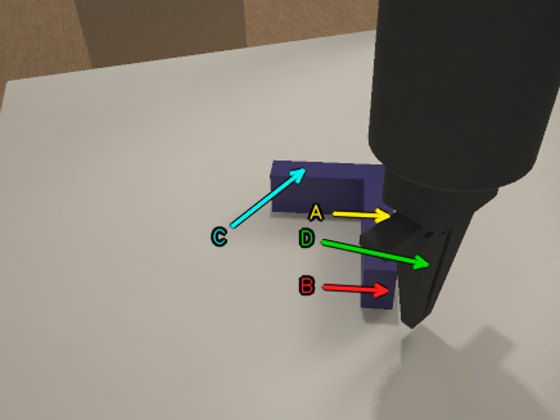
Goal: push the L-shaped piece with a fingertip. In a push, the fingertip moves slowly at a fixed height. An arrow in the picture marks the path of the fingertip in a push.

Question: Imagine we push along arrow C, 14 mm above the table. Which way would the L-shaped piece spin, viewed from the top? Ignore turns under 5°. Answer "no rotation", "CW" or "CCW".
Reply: CW
